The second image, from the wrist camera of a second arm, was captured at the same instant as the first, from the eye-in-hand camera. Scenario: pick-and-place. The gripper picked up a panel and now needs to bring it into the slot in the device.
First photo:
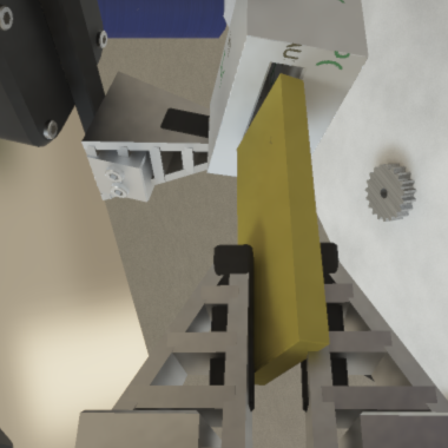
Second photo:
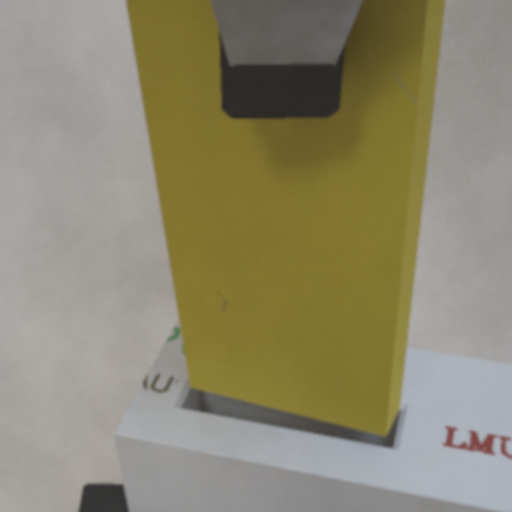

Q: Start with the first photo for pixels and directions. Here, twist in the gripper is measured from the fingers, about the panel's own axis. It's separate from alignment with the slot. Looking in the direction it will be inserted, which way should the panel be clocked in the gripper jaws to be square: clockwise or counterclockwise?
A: Counterclockwise

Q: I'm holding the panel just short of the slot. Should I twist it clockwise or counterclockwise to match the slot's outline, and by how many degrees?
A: Counterclockwise, 9 degrees.

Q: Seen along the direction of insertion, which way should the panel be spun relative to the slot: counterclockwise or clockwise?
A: It should be spun counterclockwise.

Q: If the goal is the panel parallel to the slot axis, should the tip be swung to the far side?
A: No

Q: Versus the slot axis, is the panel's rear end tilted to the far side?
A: No

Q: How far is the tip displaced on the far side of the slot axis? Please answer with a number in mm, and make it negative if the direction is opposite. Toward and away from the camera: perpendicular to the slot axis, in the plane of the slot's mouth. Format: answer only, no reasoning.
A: 0

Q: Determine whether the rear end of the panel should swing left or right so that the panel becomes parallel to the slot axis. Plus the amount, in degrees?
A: Left, 1°

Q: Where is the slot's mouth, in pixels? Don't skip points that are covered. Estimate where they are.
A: (270, 109)

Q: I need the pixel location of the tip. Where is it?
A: (267, 116)

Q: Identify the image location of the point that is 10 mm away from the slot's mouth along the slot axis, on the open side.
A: (271, 145)

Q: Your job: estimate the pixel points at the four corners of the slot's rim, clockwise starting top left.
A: (272, 64), (303, 69), (269, 146), (243, 142)

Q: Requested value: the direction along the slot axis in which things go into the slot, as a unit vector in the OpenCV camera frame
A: [0.02, -0.90, 0.43]

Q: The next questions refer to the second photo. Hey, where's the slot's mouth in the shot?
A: (290, 405)

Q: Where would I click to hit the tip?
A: (292, 397)

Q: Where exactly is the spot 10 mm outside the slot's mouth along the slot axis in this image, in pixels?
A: (294, 336)

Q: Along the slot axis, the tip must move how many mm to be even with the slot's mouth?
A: 2 mm

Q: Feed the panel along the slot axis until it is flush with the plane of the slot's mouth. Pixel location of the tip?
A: (291, 409)

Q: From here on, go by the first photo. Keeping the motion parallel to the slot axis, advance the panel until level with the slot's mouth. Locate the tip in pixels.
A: (267, 109)
